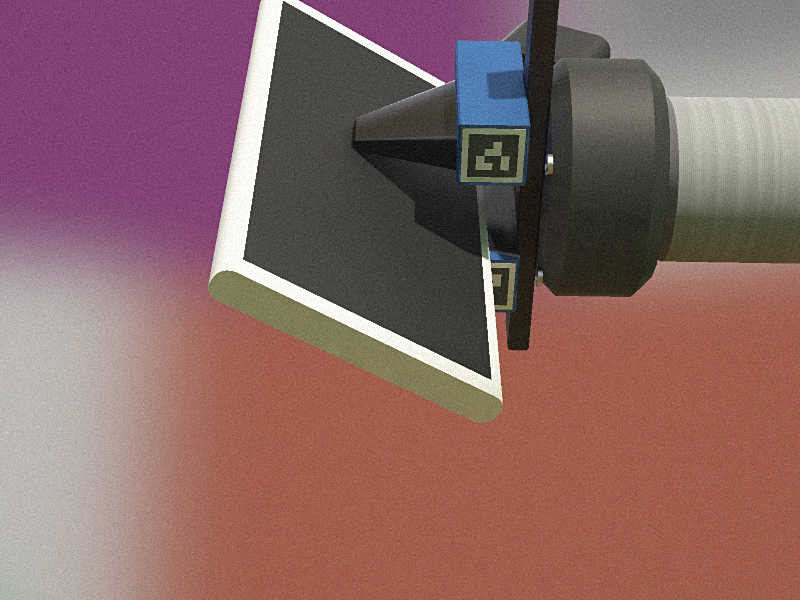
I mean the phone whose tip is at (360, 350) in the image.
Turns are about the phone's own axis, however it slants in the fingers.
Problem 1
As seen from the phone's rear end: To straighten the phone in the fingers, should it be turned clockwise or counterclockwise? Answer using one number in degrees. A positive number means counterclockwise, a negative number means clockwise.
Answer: -32
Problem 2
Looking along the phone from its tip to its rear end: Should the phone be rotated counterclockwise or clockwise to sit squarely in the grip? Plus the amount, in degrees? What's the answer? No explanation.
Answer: Counterclockwise, 32°
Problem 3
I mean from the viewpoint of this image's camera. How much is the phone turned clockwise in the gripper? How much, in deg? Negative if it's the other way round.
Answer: 32
